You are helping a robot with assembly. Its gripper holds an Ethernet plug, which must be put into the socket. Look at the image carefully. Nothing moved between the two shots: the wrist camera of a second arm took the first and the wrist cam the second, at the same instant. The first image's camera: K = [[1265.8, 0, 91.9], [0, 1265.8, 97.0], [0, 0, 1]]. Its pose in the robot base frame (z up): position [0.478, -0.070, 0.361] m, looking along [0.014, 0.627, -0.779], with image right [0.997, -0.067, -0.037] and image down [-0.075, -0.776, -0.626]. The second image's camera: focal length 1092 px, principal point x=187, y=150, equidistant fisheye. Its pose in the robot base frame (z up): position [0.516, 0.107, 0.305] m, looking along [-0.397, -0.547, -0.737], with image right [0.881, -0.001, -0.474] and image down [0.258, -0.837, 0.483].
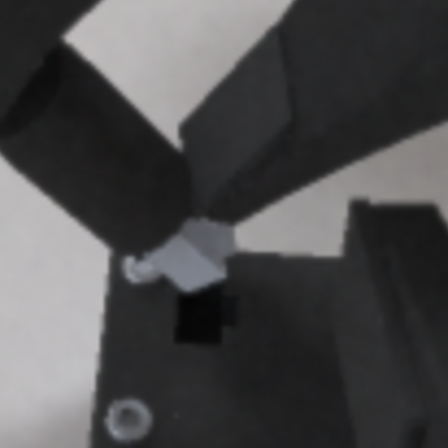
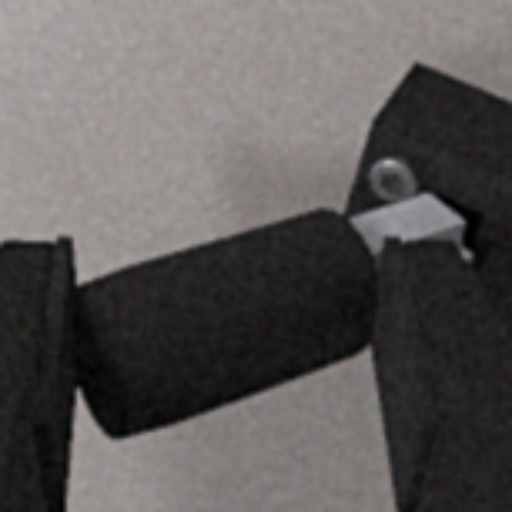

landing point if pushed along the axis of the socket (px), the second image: x=458, y=211
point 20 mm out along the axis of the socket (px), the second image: x=395, y=333
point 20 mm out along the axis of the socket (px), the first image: x=204, y=236
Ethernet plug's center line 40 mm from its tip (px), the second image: x=143, y=348
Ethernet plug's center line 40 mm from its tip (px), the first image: x=42, y=105
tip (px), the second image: x=439, y=246
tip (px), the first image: x=203, y=251
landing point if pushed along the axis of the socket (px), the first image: x=201, y=280

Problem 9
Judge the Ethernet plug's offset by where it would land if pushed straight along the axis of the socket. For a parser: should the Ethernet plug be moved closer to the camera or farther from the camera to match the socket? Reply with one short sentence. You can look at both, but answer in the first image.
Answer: It should be moved closer to the camera.

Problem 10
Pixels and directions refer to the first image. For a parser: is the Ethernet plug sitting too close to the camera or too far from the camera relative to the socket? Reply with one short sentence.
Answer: It is too far from the camera.

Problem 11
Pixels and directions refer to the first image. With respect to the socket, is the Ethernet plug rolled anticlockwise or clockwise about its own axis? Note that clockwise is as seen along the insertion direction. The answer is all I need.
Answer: anticlockwise

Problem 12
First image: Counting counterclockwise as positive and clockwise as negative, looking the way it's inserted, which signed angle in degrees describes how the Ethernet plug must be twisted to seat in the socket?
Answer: -9°
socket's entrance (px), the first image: x=199, y=308
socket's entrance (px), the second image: x=446, y=238

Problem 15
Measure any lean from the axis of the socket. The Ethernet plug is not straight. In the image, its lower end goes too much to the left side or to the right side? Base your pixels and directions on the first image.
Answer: right

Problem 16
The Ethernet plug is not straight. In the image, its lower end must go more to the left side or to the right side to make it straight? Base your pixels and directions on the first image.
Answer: left
